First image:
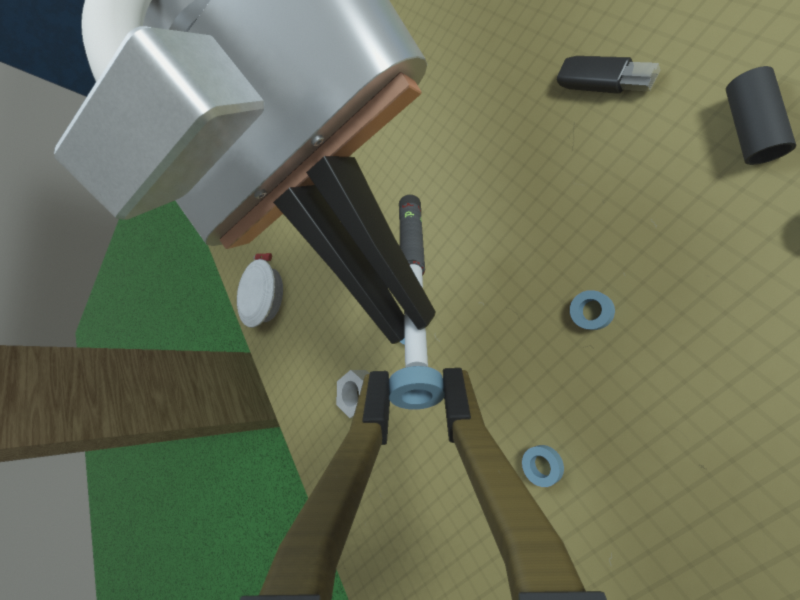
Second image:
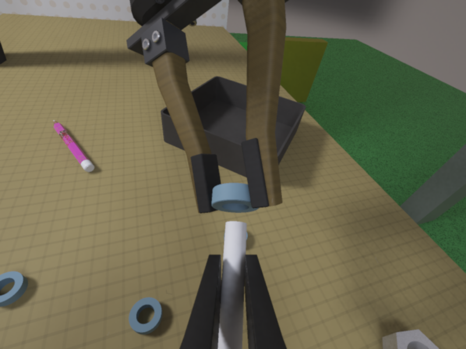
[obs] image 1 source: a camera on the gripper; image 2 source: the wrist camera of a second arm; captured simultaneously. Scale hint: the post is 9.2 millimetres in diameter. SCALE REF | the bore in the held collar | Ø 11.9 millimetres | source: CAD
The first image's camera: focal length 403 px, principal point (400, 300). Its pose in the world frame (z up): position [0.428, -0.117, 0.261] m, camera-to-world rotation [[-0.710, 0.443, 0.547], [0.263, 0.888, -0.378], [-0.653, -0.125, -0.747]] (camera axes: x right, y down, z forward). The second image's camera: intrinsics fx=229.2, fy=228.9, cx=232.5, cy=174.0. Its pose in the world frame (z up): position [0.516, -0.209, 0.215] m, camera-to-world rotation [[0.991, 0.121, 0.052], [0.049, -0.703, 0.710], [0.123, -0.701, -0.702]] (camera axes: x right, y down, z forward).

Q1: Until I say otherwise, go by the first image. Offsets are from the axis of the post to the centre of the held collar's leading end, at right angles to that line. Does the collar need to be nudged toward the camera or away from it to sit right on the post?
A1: Away from it
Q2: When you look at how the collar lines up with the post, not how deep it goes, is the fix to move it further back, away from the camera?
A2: Yes
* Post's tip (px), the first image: (416, 367)
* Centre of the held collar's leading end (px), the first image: (415, 379)
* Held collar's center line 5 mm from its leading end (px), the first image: (416, 391)
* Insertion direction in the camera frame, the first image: [-0.01, -0.75, 0.66]
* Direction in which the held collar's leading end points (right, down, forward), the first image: [-0.04, -0.75, 0.66]
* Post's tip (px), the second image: (236, 223)
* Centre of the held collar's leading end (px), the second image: (235, 207)
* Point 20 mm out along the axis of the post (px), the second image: (238, 180)
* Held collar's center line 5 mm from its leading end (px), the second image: (235, 196)
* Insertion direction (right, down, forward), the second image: [-0.06, 0.93, -0.38]
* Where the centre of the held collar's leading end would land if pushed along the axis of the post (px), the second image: (234, 222)
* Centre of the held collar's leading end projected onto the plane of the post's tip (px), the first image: (415, 365)
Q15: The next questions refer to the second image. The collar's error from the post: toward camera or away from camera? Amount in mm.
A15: Toward camera, 1.9 mm.
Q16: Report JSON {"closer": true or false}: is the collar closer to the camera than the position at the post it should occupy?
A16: {"closer": true}
